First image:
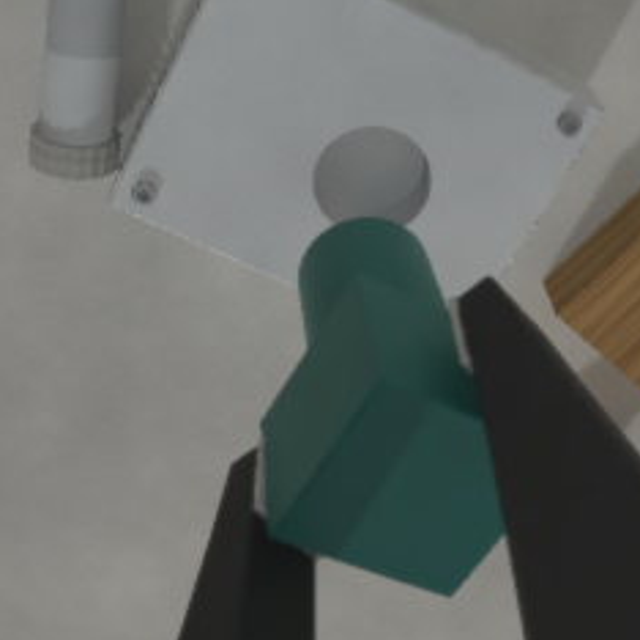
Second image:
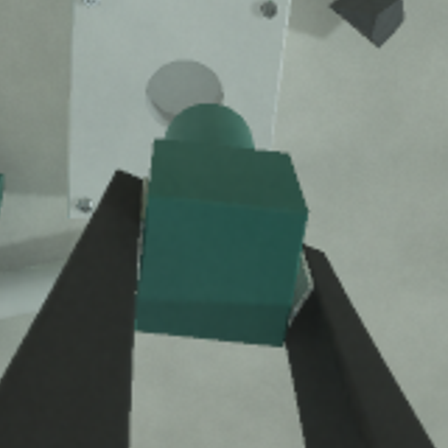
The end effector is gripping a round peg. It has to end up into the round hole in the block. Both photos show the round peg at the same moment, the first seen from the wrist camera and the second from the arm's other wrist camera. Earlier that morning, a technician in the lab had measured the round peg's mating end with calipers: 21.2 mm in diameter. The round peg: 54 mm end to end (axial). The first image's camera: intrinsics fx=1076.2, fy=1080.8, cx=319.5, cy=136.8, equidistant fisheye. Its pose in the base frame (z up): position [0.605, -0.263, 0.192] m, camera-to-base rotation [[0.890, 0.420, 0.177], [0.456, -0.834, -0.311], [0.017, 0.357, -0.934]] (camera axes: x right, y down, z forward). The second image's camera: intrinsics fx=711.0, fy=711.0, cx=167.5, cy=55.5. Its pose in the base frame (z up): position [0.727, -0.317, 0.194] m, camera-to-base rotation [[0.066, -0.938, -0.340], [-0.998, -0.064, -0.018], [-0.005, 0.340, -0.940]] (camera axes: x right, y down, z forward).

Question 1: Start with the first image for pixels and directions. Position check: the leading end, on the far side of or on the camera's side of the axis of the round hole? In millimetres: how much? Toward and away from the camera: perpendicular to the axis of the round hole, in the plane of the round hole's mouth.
4 mm to the far side

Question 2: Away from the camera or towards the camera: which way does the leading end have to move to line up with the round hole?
towards

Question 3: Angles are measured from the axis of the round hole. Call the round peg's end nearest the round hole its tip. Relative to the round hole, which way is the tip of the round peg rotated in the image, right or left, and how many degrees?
Left, 3.8 degrees

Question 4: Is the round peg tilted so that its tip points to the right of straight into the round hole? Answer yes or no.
no
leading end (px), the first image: (364,277)
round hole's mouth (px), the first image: (372,182)
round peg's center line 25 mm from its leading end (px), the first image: (386,364)
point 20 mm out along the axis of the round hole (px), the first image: (379,231)
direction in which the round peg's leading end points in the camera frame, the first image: [-0.09, -0.36, 0.93]
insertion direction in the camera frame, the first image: [-0.02, -0.36, 0.93]
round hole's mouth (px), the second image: (184,96)
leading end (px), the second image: (208,145)
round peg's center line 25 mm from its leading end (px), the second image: (211,193)
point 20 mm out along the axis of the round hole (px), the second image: (185,128)
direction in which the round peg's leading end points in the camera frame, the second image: [0.02, -0.28, 0.96]
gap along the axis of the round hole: 27 mm
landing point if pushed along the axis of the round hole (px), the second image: (203,99)
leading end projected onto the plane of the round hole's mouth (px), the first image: (356,205)

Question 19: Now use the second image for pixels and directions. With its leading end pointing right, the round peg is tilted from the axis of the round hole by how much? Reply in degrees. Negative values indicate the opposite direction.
+0.8
